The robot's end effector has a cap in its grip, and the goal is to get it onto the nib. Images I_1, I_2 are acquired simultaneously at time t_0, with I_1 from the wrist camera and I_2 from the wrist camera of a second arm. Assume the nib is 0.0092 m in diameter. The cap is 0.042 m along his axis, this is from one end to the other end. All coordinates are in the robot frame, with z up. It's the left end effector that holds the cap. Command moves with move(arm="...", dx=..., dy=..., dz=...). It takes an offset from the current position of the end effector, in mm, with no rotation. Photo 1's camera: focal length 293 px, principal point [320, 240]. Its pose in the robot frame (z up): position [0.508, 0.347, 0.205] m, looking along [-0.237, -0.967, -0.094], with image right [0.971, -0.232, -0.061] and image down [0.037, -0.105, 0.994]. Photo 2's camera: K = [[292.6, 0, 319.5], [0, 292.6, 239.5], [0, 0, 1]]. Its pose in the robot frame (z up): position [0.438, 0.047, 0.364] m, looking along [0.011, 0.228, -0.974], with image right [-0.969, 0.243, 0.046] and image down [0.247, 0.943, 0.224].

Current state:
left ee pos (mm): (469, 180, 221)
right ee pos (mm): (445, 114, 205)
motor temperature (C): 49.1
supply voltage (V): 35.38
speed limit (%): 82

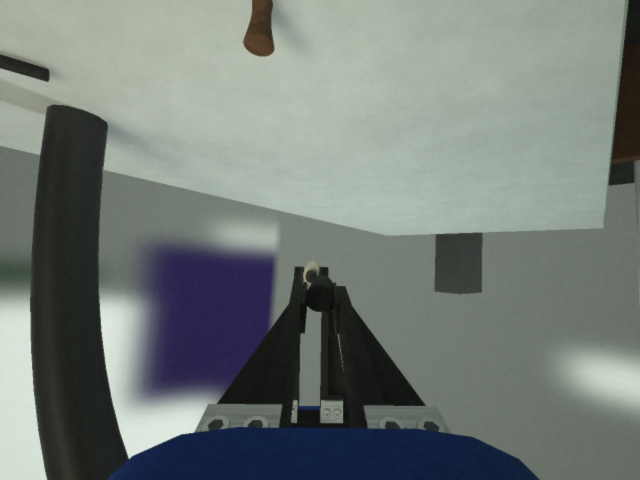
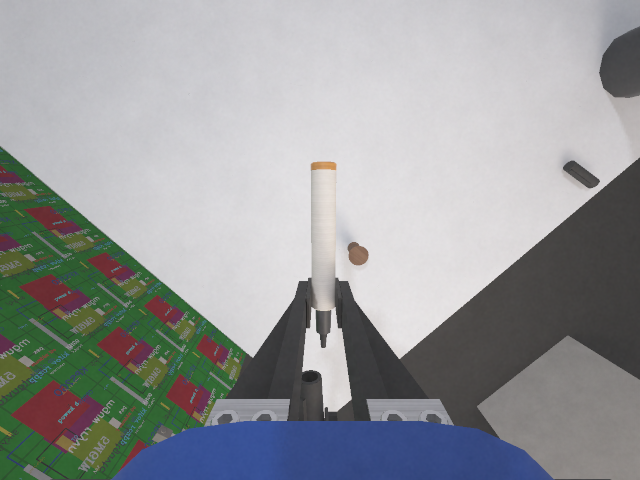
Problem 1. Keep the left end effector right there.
move(arm="left", dx=0, dy=0, dz=0)

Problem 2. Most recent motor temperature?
49.1 C
